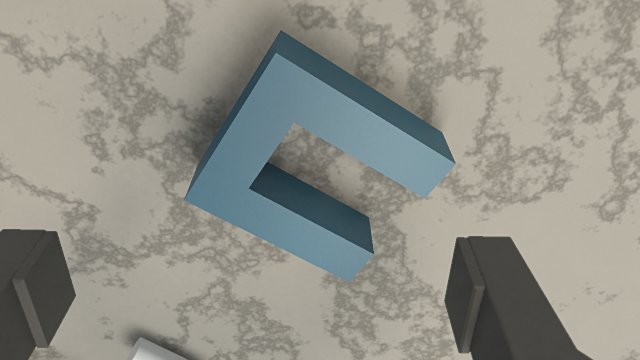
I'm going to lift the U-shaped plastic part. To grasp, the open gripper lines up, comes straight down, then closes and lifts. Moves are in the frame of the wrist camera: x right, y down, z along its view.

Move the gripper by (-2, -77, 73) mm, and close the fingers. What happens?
A finger catches its edge, and pushes it aside.

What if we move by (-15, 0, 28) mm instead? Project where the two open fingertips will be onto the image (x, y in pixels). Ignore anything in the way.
(62, 247) and (371, 252)

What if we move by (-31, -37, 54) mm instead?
(51, 123) and (315, 128)

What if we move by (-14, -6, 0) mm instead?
(5, 237) and (387, 242)
